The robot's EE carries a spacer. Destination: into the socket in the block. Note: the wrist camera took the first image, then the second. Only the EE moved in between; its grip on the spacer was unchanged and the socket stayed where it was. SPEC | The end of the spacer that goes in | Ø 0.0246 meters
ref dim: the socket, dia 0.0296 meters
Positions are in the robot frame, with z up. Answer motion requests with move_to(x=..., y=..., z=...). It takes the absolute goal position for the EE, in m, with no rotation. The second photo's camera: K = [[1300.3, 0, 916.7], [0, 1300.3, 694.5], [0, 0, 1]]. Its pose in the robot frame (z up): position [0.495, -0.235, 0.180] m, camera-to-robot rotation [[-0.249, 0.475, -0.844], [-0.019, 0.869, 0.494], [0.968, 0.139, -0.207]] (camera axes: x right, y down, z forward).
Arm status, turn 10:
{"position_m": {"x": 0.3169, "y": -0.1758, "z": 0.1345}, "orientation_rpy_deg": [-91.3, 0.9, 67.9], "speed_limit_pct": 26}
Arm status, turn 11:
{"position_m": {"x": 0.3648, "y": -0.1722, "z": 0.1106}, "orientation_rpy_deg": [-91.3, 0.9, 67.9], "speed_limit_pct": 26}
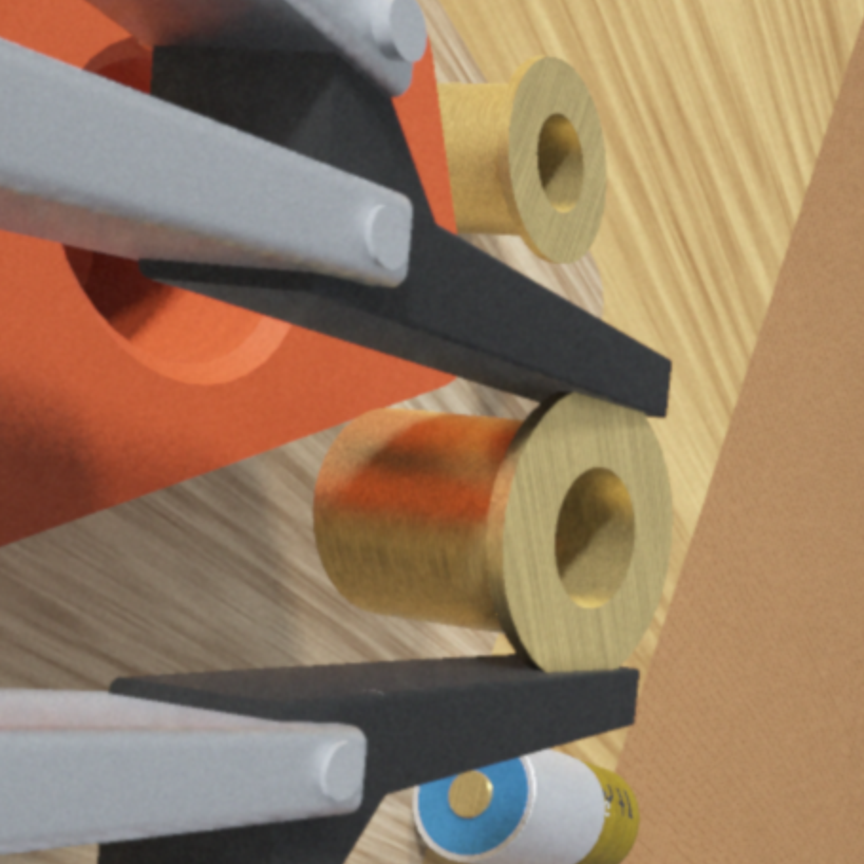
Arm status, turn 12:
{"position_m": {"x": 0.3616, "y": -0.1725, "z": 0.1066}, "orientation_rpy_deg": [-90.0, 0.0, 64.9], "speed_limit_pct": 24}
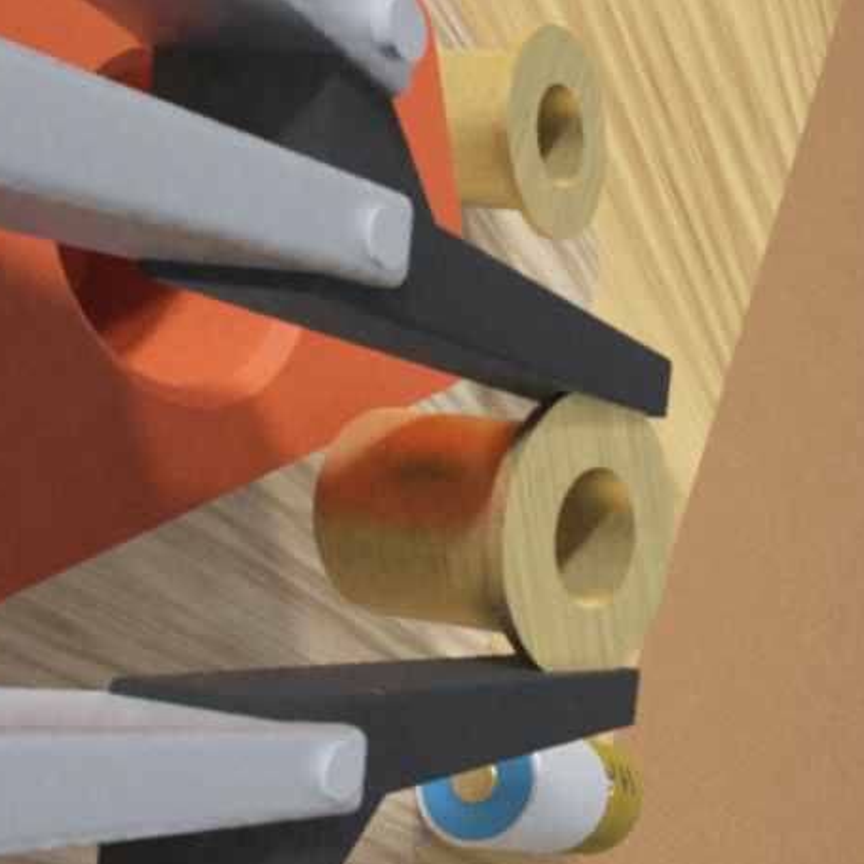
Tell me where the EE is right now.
{"x": 0.3616, "y": -0.1725, "z": 0.1066}
